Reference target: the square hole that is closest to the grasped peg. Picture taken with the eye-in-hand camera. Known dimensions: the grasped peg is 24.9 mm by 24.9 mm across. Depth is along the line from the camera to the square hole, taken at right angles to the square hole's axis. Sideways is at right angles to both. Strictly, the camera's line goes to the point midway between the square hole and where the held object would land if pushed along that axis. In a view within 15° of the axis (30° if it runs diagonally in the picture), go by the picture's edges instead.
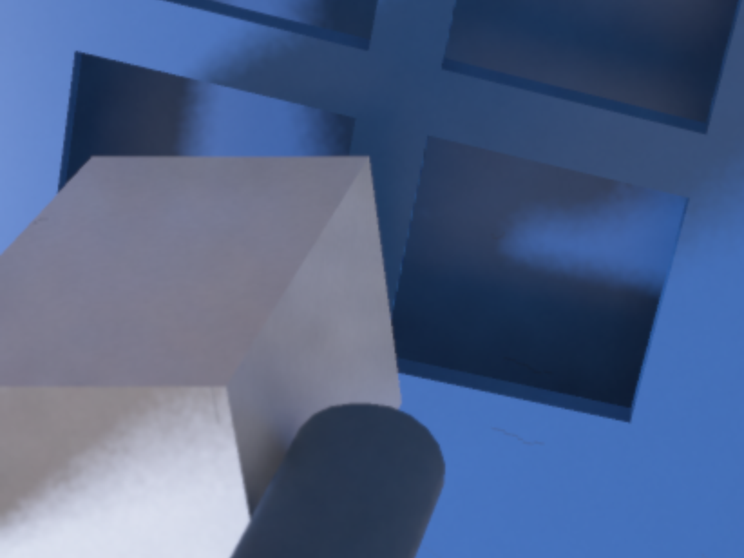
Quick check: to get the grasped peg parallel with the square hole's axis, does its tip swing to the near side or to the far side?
far side
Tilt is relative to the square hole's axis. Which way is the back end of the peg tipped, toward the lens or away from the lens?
Away from the lens
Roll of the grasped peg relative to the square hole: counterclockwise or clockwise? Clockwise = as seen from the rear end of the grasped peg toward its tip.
counterclockwise
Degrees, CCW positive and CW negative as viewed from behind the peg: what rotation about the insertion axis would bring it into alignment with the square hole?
-17°
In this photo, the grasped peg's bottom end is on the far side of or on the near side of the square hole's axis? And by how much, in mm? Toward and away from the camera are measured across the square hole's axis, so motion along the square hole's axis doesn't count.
far side, 1.5 mm
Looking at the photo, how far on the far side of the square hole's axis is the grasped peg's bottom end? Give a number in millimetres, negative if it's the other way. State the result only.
1.5
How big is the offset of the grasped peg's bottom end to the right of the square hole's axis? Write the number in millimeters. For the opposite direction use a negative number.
7.1
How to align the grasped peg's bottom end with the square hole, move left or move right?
left
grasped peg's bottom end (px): (251, 283)
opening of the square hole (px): (198, 208)
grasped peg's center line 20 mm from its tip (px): (186, 381)
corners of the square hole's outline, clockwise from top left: (74, 50), (355, 118), (311, 354), (44, 296)
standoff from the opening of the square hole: 6.7 mm
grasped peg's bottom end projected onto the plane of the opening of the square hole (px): (263, 254)
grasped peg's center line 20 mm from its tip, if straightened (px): (209, 379)
